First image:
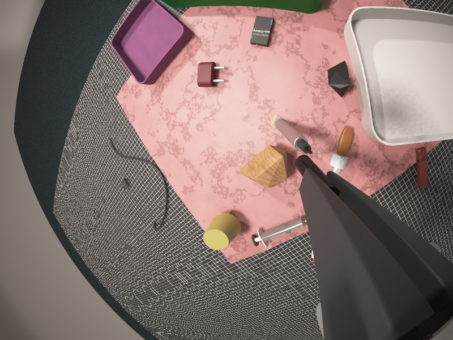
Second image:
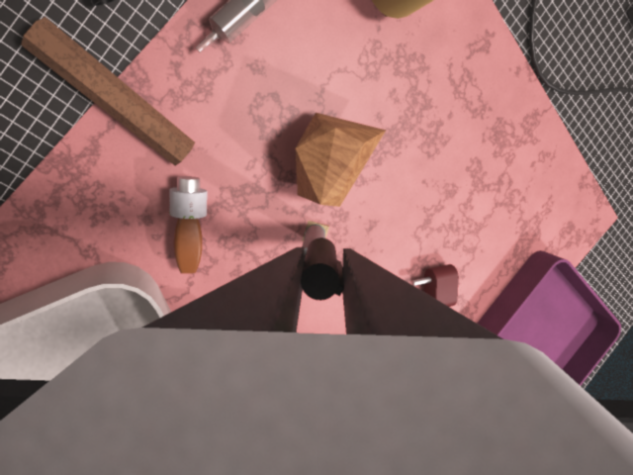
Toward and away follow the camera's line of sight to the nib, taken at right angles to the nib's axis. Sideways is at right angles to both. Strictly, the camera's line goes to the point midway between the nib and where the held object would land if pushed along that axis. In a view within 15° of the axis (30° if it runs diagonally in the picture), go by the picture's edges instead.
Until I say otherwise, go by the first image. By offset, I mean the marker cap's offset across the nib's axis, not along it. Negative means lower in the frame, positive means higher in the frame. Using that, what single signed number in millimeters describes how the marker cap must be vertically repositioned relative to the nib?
+11 mm
